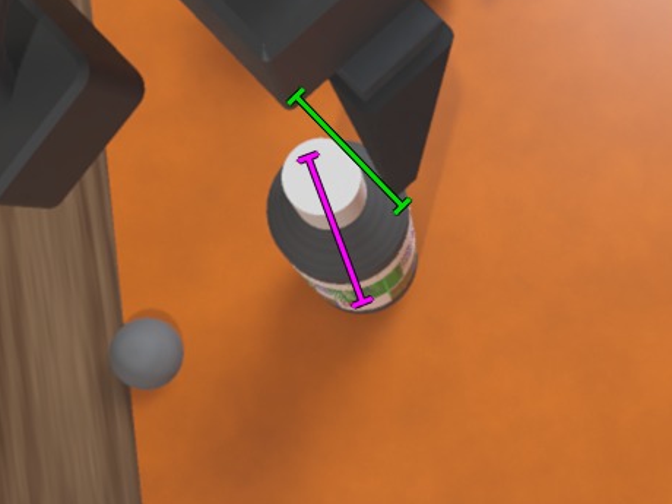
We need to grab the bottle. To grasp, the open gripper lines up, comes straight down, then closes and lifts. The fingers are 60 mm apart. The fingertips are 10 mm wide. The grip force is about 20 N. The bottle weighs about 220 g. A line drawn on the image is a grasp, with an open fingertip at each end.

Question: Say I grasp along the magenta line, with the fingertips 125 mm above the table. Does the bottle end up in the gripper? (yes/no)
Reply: yes
